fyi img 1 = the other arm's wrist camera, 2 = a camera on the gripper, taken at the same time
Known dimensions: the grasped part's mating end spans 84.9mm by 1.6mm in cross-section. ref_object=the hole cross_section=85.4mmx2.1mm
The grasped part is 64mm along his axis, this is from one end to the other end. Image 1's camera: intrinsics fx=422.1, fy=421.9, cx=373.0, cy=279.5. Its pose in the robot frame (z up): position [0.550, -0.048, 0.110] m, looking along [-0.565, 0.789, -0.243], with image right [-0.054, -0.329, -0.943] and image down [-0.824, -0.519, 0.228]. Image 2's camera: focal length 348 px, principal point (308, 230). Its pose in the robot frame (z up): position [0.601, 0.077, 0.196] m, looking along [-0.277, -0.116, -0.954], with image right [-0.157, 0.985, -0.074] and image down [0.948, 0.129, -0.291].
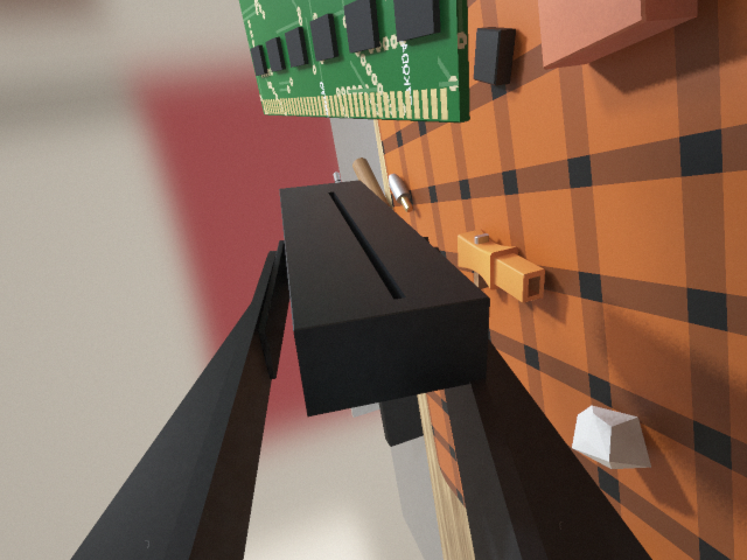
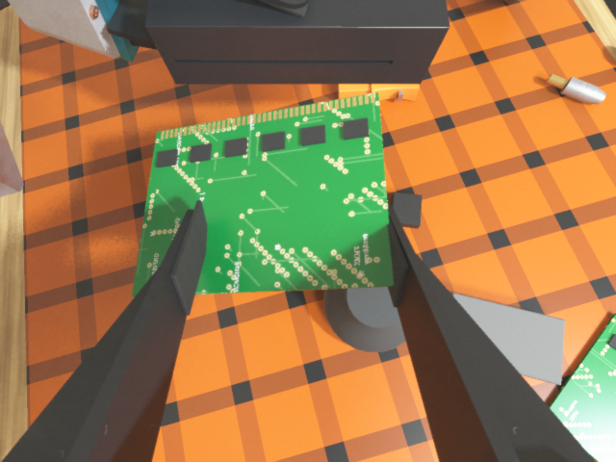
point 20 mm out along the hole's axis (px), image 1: (345, 142)
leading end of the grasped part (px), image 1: (326, 117)
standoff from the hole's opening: 2.62 cm
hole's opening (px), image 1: (353, 226)

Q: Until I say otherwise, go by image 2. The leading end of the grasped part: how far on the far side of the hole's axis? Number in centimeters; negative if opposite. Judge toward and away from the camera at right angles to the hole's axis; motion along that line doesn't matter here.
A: -0.42
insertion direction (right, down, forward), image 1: [0.06, 0.91, 0.41]
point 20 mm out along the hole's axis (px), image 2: (285, 107)
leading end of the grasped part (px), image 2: (259, 114)
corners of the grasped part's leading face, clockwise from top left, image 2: (161, 130), (372, 92), (372, 95), (163, 132)
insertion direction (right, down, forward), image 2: [-0.02, -0.97, 0.25]
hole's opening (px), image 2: (284, 62)
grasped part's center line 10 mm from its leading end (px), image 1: (317, 62)

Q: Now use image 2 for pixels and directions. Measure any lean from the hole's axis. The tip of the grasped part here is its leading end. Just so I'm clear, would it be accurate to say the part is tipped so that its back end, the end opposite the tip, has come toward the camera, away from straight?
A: Yes
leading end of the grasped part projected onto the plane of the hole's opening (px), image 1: (339, 239)
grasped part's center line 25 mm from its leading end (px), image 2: (256, 177)

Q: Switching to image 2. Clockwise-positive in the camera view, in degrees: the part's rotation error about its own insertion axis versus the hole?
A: -17°
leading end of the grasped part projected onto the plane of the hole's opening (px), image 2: (260, 53)
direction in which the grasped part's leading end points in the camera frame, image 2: [0.00, -0.95, 0.31]

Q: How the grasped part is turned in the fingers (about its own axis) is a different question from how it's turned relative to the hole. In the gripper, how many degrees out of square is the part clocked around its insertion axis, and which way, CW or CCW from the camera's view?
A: 17° CCW

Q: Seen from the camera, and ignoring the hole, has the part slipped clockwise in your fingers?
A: No
